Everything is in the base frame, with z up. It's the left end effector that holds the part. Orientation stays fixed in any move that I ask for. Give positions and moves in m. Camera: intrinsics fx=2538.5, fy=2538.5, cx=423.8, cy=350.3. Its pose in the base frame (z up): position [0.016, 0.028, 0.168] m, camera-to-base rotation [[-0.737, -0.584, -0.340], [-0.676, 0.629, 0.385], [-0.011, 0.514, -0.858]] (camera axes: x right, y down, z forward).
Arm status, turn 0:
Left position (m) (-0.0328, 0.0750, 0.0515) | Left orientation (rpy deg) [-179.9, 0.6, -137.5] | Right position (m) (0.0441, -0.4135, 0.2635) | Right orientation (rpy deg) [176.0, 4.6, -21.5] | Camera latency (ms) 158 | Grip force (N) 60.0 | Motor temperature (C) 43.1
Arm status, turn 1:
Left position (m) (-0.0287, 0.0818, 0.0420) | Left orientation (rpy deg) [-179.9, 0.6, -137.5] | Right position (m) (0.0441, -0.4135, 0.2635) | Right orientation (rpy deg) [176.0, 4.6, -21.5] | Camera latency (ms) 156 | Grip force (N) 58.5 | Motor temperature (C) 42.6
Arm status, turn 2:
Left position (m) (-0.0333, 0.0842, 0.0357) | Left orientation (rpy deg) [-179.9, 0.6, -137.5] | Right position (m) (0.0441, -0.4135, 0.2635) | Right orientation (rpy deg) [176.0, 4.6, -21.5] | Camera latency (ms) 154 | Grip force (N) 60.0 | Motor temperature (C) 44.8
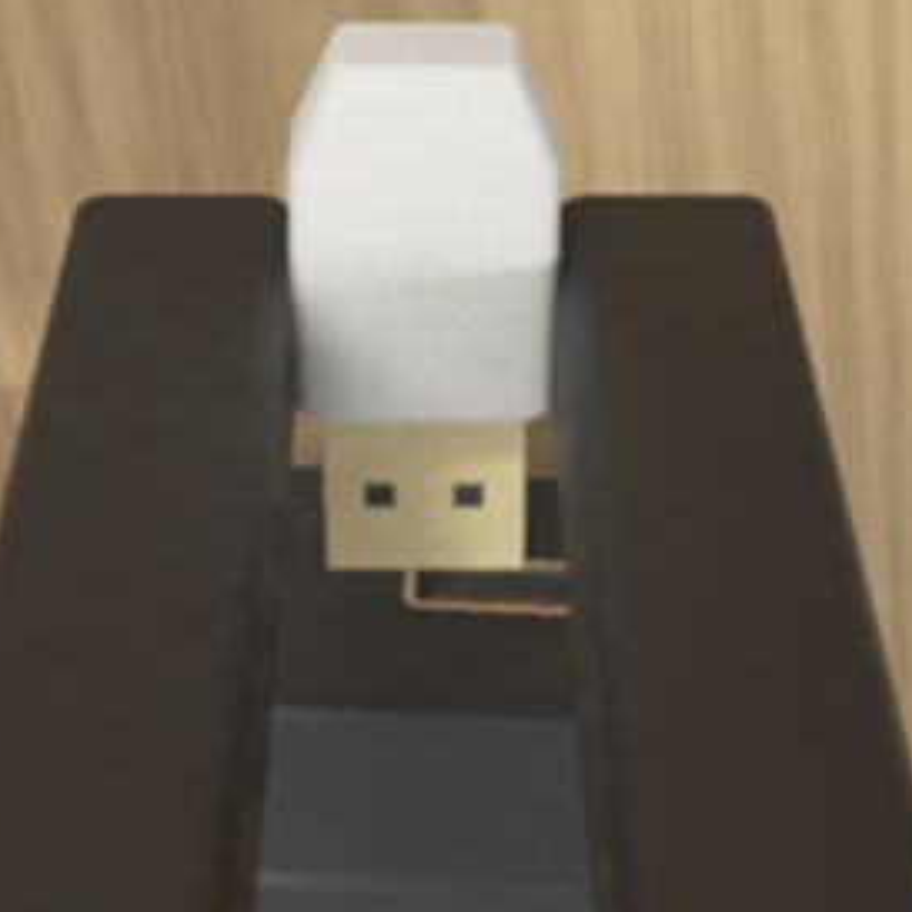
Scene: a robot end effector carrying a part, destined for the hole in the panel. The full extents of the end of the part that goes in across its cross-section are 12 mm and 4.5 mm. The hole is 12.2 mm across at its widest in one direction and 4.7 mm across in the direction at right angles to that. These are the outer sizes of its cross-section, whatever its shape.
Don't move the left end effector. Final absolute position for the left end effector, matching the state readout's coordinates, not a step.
(-0.0333, 0.0842, 0.0357)
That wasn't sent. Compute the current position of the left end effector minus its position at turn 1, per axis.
(-0.0046, 0.0024, -0.0063)
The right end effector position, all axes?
(0.0441, -0.4135, 0.2635)
